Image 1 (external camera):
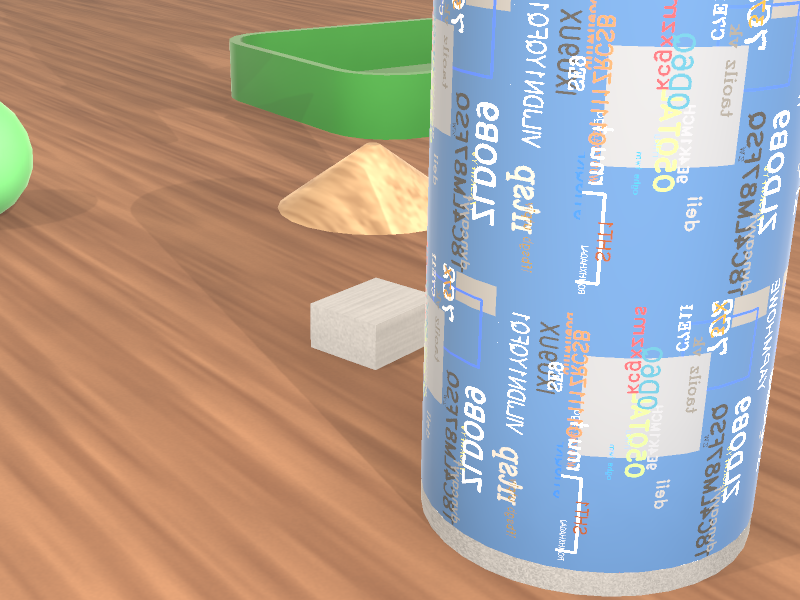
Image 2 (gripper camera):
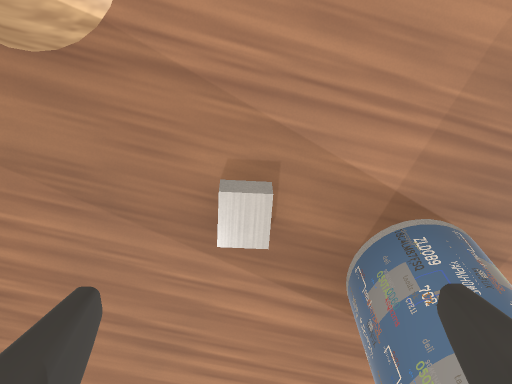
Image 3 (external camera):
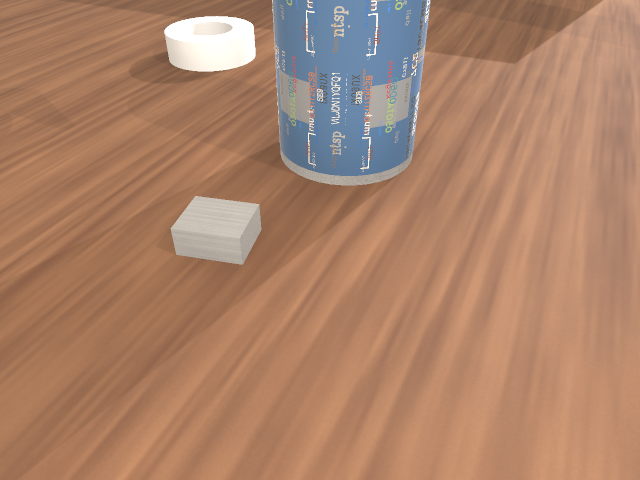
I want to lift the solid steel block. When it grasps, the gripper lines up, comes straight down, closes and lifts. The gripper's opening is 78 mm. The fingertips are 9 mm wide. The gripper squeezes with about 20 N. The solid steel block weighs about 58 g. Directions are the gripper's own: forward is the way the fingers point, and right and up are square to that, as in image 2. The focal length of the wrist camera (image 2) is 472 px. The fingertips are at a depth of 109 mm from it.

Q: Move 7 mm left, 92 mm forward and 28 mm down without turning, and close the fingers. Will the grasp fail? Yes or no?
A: No
